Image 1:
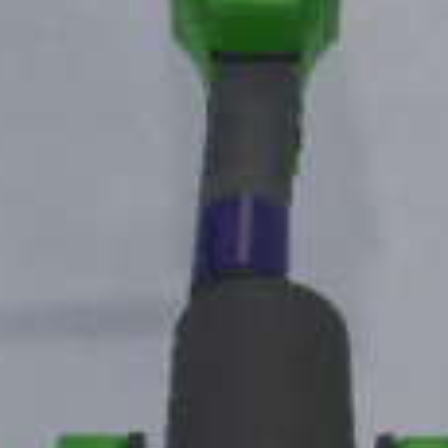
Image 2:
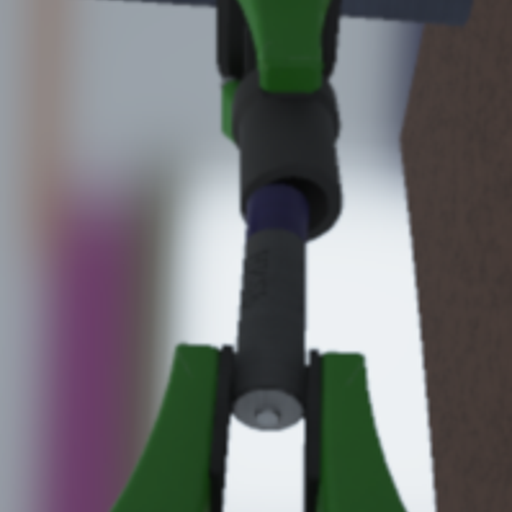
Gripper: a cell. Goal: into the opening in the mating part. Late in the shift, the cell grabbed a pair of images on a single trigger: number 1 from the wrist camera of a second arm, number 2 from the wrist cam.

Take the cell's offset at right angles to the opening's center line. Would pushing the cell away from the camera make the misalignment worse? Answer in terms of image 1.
No
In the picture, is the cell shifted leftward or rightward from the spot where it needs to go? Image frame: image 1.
It's shifted leftward.
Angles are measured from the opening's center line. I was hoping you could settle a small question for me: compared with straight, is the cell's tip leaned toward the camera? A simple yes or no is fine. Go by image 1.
No
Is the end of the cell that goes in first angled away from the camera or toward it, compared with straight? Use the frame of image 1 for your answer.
away
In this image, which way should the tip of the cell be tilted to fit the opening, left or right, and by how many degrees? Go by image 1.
Right, 2 degrees
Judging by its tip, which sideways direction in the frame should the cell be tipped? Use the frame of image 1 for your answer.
Right
